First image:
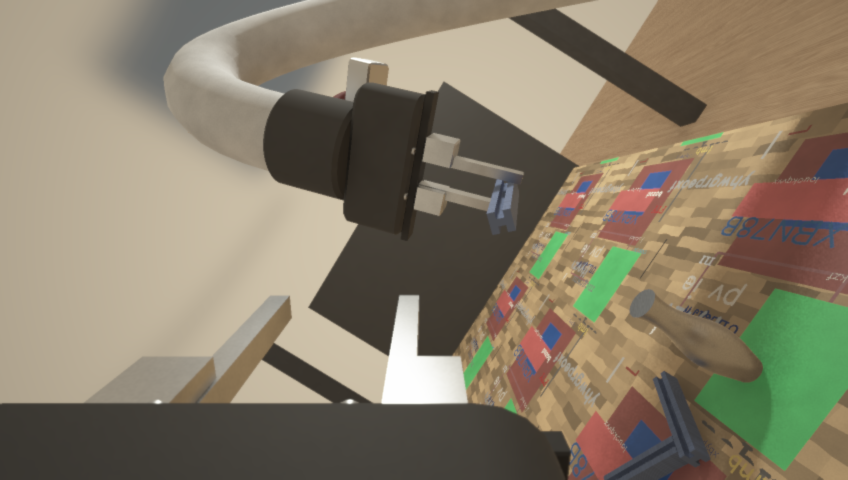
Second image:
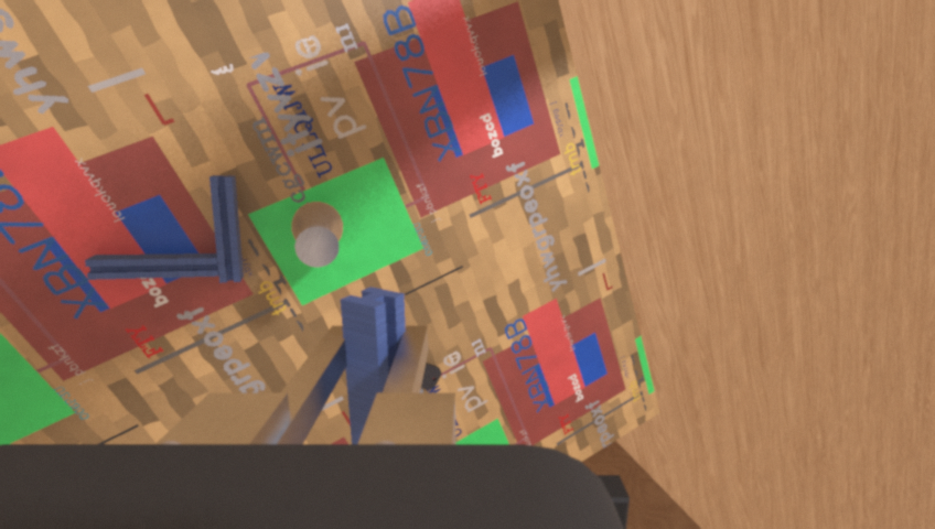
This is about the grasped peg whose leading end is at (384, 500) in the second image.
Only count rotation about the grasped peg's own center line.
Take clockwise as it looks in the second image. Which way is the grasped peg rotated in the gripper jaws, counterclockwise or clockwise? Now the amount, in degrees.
Clockwise, 29°
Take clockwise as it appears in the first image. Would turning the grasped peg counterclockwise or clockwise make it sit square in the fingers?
Clockwise
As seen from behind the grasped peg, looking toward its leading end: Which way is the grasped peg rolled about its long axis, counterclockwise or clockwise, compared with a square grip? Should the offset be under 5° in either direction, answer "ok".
Clockwise
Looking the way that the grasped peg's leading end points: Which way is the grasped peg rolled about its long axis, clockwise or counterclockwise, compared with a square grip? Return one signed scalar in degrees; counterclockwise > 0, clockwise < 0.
-29
